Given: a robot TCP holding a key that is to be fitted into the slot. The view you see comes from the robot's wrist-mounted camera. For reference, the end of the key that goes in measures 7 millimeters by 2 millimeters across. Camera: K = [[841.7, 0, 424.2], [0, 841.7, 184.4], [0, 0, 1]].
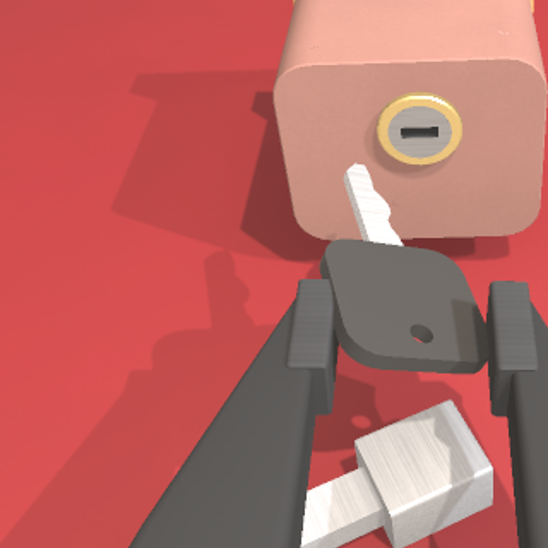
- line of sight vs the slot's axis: 36°
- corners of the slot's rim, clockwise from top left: x=400, y=127, x=438, y=126, x=438, y=137, x=401, y=138

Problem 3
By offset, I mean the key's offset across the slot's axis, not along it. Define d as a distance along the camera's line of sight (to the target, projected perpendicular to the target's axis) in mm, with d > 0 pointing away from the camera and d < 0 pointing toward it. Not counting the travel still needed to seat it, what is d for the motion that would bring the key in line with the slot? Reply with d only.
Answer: -5

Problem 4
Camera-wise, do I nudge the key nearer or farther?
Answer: nearer
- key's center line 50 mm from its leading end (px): x=425, y=362

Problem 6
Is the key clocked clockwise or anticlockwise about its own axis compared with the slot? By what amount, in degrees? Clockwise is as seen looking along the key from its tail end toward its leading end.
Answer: clockwise, 26°

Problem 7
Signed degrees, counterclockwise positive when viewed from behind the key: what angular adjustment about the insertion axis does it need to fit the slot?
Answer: +26
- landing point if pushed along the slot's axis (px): x=360, y=147
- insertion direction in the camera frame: [0.00, -0.64, 0.77]

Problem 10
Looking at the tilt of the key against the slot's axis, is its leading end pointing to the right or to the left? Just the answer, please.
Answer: left
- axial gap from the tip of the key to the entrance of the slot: 7 mm
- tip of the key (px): x=357, y=168

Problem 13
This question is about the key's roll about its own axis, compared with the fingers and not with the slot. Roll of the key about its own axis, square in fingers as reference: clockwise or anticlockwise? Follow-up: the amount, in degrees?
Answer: clockwise, 23°
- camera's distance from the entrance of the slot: 17.1 cm
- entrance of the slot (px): x=419, y=132
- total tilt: 16°
